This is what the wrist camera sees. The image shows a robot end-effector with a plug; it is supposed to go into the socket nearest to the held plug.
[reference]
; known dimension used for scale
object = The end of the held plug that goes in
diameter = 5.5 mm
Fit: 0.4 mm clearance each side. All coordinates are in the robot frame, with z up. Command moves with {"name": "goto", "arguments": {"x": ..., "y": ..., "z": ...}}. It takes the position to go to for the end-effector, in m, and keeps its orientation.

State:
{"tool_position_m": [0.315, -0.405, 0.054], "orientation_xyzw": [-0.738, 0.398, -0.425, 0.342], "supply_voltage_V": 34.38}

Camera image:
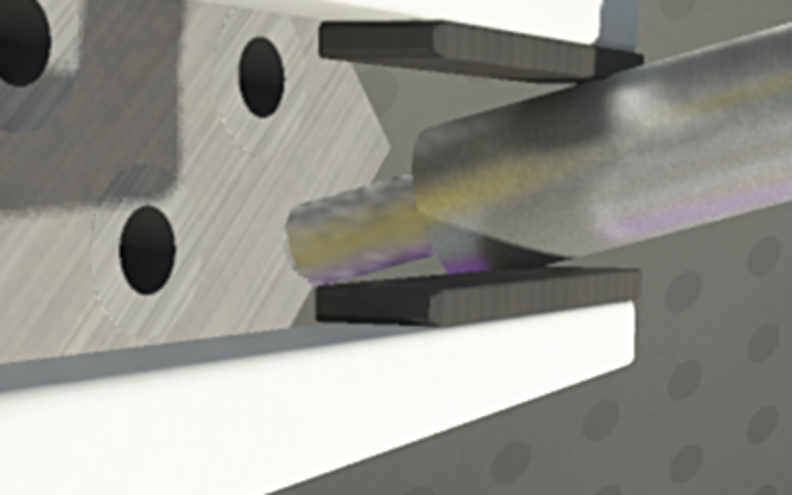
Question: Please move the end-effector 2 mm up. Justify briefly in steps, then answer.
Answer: Now at [0.315, -0.405, 0.054]
Move by [0.000, 0.000, 0.002]
x: 0.315 + 0.000 = 0.315
y: -0.405 + 0.000 = -0.405
z: 0.054 + 0.002 = 0.056
So: {"name": "goto", "arguments": {"x": 0.315, "y": -0.405, "z": 0.056}}
